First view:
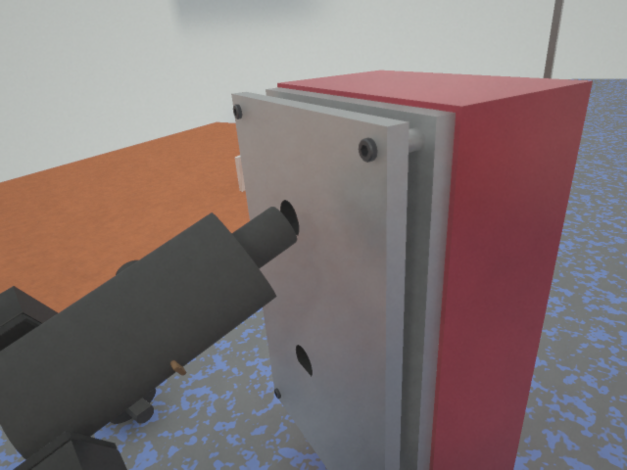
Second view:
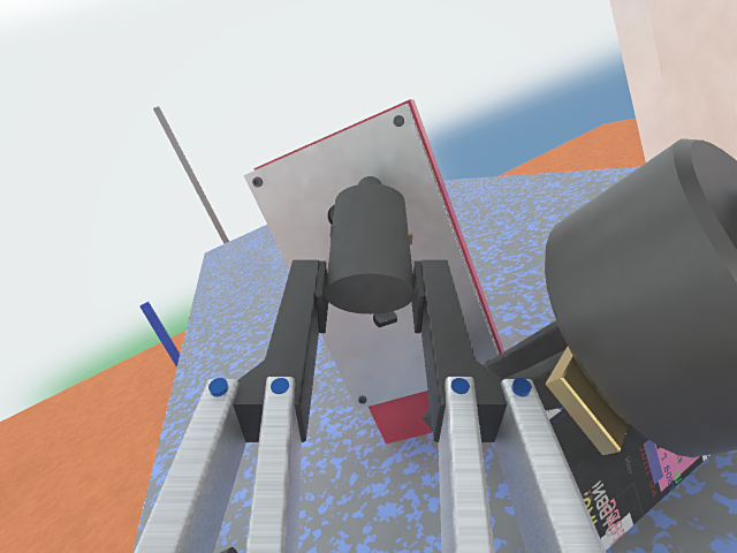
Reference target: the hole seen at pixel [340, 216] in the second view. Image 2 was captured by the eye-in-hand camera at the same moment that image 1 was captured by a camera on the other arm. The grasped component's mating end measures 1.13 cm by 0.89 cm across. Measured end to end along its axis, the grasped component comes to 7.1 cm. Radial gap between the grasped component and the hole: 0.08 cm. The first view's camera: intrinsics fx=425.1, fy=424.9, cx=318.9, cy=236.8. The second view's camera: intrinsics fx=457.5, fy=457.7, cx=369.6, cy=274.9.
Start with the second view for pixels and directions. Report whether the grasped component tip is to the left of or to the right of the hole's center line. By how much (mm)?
right, 16.1 mm
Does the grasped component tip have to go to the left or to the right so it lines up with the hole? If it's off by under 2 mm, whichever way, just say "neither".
left
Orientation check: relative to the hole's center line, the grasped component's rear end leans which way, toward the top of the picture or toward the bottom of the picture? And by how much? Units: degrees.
down, 20 deg
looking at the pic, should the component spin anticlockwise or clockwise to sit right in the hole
anticlockwise
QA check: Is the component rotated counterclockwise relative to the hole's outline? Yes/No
No
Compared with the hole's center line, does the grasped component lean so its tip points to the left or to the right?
left
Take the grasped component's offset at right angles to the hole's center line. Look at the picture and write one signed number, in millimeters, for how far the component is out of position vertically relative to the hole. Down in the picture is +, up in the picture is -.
-16.7 mm
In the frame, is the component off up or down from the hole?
up
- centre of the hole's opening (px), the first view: (289, 219)
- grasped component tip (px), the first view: (284, 223)
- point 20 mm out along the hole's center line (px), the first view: (230, 236)
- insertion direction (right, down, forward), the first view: [0.85, -0.27, 0.45]
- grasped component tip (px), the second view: (370, 187)
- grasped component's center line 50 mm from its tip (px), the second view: (370, 255)
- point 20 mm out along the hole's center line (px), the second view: (331, 226)
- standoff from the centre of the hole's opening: 11.7 mm
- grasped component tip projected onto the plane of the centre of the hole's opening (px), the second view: (373, 182)
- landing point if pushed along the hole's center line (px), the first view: (322, 212)
